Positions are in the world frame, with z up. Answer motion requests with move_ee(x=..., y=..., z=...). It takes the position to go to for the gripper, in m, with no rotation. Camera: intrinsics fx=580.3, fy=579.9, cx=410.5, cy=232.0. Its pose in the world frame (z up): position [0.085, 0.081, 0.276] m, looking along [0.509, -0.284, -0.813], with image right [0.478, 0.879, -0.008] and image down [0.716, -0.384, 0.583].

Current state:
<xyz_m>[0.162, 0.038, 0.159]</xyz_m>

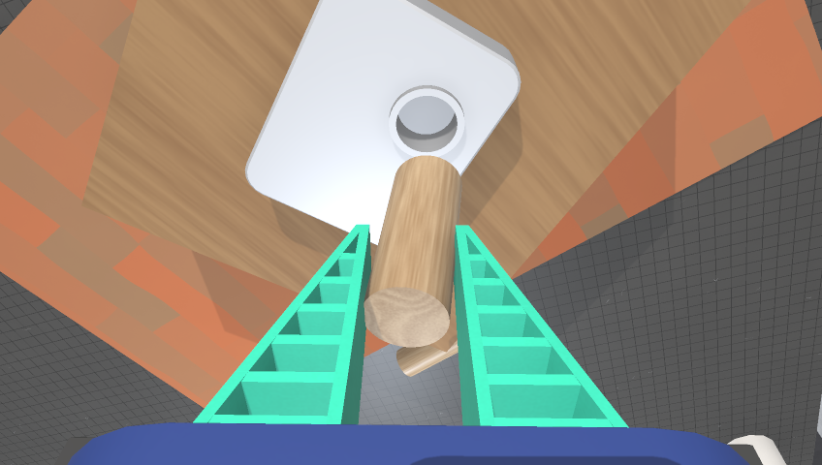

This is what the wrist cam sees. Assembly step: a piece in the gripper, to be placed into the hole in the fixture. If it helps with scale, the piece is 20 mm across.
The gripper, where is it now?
[0.162, 0.038, 0.159]

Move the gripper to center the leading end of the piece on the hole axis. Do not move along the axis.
move_ee(x=0.162, y=0.038, z=0.159)
